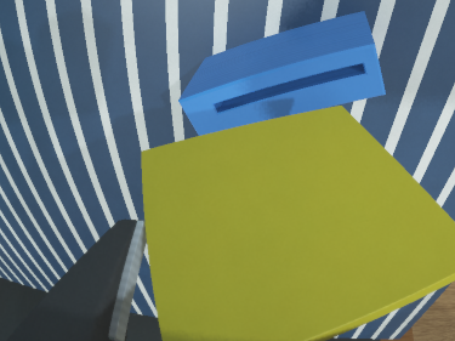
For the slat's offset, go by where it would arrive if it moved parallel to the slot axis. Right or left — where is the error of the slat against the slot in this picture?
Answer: Left
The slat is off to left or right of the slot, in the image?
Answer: Left
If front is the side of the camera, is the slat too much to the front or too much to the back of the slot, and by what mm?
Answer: Too much to the front, 6.7 mm.
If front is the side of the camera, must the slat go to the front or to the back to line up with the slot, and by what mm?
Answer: To the back, 6.7 mm.
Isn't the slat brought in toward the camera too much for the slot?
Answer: Yes
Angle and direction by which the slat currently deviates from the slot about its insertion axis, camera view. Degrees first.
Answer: 19° clockwise
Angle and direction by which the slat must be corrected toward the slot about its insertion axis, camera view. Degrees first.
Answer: 19° counterclockwise
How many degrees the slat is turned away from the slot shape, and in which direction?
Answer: 19° clockwise
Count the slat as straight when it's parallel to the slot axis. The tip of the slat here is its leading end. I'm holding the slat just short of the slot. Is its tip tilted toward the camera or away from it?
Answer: Away from the camera.
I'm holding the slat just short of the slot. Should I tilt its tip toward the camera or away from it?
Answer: Toward the camera.
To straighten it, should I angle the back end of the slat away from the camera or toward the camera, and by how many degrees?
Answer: Away from the camera, 10 degrees
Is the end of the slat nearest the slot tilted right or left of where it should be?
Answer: left
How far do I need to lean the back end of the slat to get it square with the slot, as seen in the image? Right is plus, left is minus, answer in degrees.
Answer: -23°
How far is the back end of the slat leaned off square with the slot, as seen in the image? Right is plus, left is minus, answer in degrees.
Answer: 23°
